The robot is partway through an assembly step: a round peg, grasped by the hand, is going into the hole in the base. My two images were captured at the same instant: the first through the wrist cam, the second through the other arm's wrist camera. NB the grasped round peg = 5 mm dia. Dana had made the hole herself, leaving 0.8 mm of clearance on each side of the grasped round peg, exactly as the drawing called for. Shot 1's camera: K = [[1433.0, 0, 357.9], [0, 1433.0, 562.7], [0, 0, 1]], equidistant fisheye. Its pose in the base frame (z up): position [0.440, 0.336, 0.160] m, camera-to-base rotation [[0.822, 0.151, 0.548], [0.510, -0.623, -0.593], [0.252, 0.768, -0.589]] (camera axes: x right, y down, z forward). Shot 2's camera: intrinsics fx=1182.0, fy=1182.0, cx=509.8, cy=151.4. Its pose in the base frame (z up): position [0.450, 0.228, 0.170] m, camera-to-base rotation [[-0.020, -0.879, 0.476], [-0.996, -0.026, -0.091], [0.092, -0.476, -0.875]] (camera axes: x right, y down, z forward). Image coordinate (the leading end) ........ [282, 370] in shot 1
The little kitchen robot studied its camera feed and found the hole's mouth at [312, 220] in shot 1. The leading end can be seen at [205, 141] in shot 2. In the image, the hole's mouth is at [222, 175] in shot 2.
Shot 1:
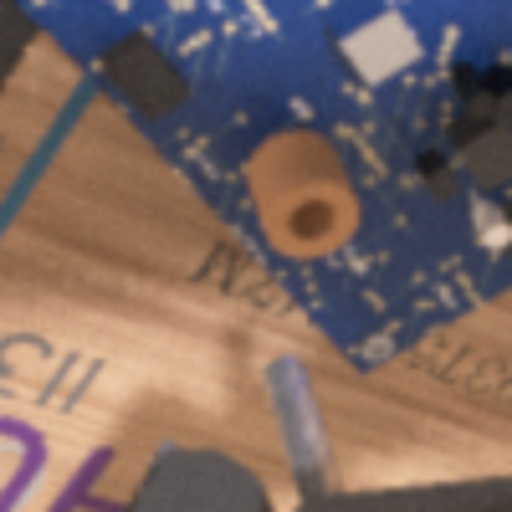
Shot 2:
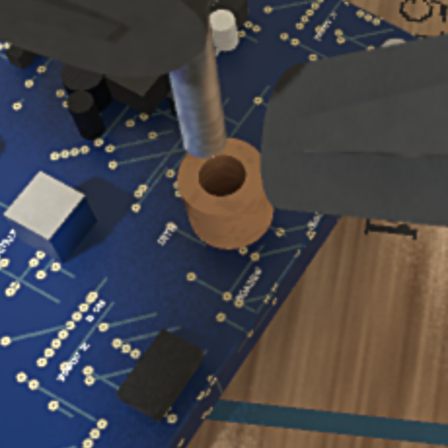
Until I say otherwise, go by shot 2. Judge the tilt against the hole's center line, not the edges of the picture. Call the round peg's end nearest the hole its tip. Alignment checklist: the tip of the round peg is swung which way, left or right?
left
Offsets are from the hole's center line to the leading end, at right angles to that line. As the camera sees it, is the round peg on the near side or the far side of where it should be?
the near side
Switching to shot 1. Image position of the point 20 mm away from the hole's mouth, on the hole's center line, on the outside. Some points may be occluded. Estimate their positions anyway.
[351, 321]
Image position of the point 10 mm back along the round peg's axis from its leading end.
[303, 436]
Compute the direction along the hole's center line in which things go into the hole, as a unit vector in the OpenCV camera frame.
[-0.25, -0.77, 0.59]
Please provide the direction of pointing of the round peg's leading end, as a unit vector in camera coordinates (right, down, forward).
[-0.26, -0.80, 0.55]
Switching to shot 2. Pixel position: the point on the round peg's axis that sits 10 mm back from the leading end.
[197, 94]
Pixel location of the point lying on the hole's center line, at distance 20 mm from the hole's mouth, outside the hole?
[203, 103]
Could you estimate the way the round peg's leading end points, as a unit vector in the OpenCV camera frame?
[-0.13, 0.50, 0.85]
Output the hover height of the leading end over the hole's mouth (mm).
29.3
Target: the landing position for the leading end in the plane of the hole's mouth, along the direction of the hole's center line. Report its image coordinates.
[233, 243]
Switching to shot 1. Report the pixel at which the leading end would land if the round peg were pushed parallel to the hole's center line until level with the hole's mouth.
[232, 213]
